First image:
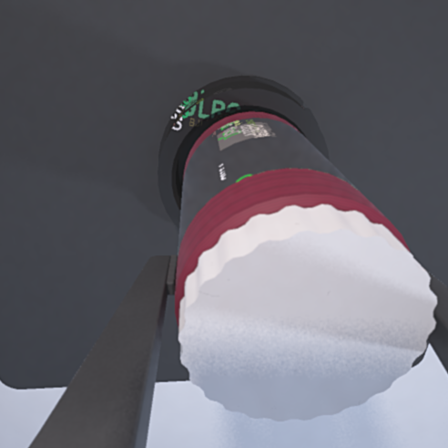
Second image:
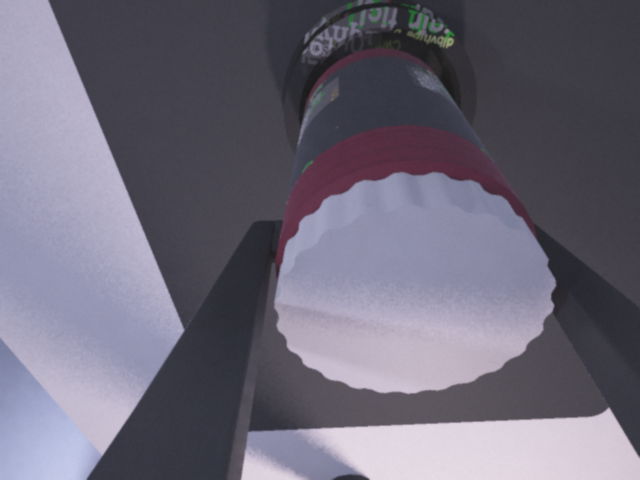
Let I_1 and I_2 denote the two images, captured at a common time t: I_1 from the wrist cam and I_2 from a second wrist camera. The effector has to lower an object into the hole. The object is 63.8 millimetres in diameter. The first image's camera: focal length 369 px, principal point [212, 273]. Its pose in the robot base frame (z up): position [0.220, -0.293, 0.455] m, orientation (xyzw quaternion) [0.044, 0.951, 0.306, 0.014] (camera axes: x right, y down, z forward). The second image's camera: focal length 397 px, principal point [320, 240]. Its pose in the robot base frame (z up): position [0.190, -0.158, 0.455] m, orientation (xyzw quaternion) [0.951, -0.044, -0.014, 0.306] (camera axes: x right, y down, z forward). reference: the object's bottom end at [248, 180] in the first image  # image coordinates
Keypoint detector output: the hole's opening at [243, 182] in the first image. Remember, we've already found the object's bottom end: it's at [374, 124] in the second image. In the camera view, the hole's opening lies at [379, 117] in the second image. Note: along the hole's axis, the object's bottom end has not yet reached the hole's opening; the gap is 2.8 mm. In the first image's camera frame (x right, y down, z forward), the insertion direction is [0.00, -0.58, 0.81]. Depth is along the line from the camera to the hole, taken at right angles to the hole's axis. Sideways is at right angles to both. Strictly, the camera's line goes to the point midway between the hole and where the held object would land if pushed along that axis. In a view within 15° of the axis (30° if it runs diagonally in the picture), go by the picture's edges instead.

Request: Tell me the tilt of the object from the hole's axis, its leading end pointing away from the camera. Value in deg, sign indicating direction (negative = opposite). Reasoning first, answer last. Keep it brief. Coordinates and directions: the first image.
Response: Leading end at [248, 180]
50 mm back along its center line: [264, 225]
If it were straight, that would be at [258, 229]
The difference has a component of 3.1 px closer to the camera
At about 2.29 px/mm, that's 3.1 / 2.29 = 1.4 mm
Its rear end leans asin(1.4 / 50) = 2° that way, so its leading end points farther from the camera
Answer: +2
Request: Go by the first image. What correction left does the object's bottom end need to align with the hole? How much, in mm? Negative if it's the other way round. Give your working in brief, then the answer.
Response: Leading end at [248, 180], hole at [243, 182]
Gap along the axis ≈ 2.8 mm
Pushed straight in, it lands at [247, 178]
Its miss has a component of 5.4 px right
Scale that way ≈ 2.01 px/mm
Offset = 5.4 / 2.01 = 2.7 mm
Answer: +2.7
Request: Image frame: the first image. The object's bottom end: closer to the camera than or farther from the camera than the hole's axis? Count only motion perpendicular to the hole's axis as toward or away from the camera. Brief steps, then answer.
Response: The first image: leading end at [248, 180], hole at [243, 182]
The second image: leading end at [374, 124], hole at [379, 117]
Let g be the gap along the axis, d the offset away from the first image's camera, and s the offset to the right in the first image
s ≈ 2.7 mm
In the first image it looks -0.5 mm out along the axis: 0.38 g + 0.92 d - 0.02 s = -0.5
In the second image it looks 2.1 mm out along the axis: 0.34 g - 0.92 d - 0.18 s = 2.1
Solving: g = 3.0 mm, d = -1.7 mm
Answer: closer
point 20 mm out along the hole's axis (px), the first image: [246, 199]
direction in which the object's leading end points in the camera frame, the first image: [-0.04, -0.55, 0.83]
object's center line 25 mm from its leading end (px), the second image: [378, 148]
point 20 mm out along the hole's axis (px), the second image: [385, 133]
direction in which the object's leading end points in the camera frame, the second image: [0.04, -0.61, 0.79]
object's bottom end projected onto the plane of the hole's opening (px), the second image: [373, 122]
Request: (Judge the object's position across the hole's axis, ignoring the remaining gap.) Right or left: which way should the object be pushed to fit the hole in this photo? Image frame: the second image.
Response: It should be pushed to the right.
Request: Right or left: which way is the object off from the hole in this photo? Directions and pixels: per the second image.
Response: It's off to the left.
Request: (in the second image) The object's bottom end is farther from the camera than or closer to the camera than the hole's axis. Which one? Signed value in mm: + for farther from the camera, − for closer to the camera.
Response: +1.2
